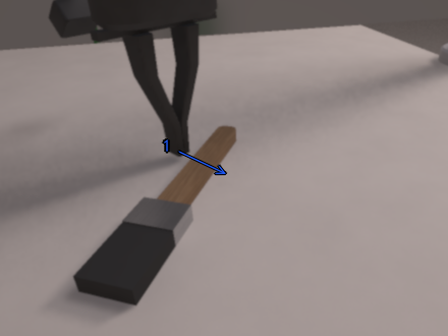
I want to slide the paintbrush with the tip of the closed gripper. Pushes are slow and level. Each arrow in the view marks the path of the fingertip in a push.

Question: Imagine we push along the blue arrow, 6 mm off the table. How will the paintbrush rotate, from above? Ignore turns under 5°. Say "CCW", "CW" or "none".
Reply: CW
